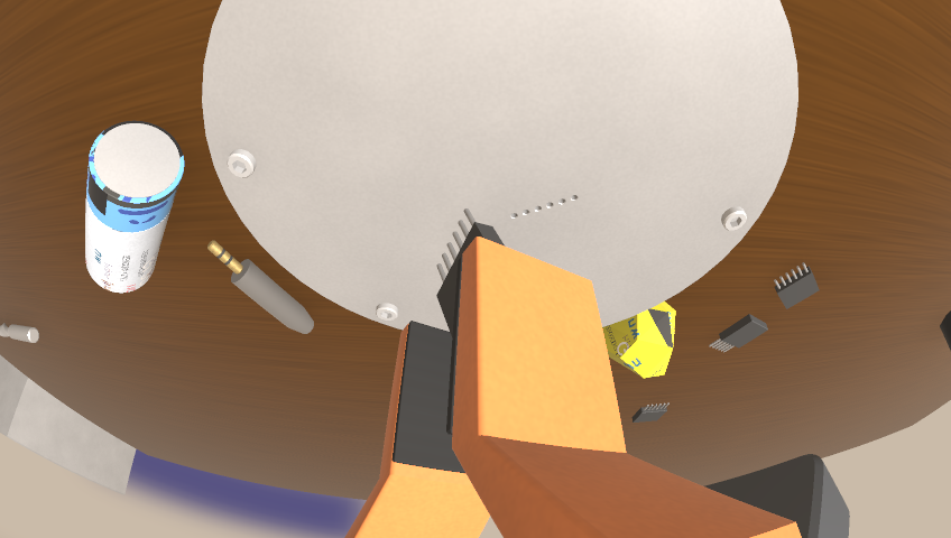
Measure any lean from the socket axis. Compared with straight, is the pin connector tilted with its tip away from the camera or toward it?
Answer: It's tilted with its tip away from the camera.
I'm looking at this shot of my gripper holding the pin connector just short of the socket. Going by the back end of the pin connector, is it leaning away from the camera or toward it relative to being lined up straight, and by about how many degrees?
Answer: Toward the camera, 8°
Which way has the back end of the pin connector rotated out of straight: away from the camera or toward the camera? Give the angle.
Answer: Toward the camera, 8°
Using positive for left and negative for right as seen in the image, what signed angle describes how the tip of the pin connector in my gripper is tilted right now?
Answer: 20°
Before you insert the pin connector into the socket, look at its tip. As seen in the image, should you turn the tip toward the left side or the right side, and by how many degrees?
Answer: The right side, 20 degrees
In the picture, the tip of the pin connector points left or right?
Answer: left
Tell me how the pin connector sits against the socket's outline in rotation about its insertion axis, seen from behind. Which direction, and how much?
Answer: Counterclockwise, 38 degrees
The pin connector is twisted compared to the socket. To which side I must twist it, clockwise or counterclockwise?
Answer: Clockwise
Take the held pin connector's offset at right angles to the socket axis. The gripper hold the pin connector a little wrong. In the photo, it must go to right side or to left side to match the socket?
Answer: Right side
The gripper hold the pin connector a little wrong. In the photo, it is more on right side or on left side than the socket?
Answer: Left side
